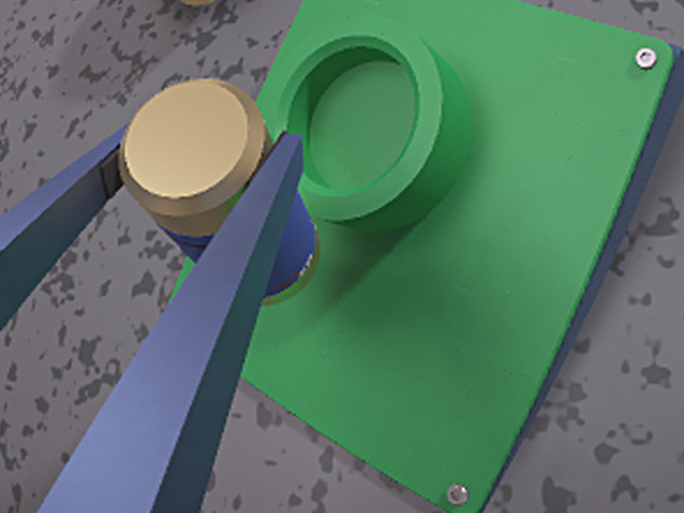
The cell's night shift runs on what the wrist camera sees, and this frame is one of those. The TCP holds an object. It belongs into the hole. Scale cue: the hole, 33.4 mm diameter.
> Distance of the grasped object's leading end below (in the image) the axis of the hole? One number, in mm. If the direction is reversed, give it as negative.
+34
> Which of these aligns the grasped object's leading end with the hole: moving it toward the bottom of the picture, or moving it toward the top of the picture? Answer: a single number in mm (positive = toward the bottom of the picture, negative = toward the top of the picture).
-34
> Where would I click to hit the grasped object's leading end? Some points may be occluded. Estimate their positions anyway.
(266, 254)
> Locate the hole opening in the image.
(343, 113)
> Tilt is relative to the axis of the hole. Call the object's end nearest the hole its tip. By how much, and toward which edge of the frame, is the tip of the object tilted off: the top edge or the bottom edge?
20.4° toward the bottom edge
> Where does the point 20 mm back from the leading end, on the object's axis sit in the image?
(238, 215)
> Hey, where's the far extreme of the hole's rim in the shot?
(287, 97)
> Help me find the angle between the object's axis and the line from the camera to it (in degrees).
25.7 degrees
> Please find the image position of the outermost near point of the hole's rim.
(406, 131)
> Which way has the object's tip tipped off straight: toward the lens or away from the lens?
Away from the lens, by 15.1°.
